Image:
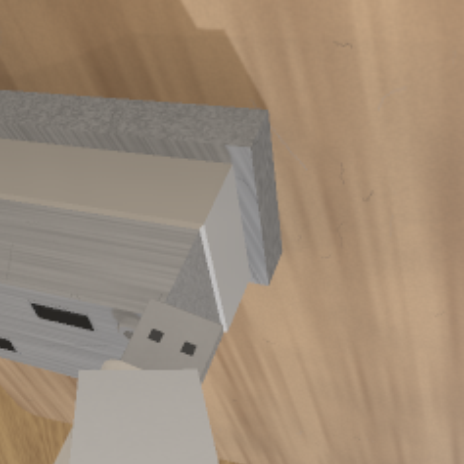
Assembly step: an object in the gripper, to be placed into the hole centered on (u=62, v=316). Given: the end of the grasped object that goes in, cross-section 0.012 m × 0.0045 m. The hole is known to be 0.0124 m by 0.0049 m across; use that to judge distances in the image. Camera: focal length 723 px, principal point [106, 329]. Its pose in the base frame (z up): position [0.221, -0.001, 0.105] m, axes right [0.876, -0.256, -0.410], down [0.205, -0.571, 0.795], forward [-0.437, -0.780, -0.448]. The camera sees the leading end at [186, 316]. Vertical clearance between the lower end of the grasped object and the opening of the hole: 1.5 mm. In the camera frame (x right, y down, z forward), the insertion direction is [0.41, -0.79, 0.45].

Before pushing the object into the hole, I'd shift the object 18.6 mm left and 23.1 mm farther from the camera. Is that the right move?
Not yet. Swing the object's back end 7 degrees closer to the camera, pivoting on its leading end. Twist it 15 degrees counterclockwise, as seen from its back end. Then make that move, and guide it straight in.
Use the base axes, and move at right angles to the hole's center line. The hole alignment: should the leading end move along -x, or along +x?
-x
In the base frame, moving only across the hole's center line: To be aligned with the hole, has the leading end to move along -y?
yes
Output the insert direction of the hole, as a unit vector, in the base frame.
[0.00, 0.00, -1.00]
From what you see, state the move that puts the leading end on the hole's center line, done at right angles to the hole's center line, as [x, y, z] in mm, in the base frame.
[-27.5, -11.3, 0.0]
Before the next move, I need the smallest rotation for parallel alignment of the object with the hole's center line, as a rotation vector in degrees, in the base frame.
[-6, 3, 0]
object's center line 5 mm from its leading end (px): [173, 343]
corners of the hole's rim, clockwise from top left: [29, 302], [87, 315], [94, 331], [38, 317]
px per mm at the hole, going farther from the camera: 2.4
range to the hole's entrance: 13.3 cm
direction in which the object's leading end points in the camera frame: [0.42, -0.84, 0.34]
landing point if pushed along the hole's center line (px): [189, 308]
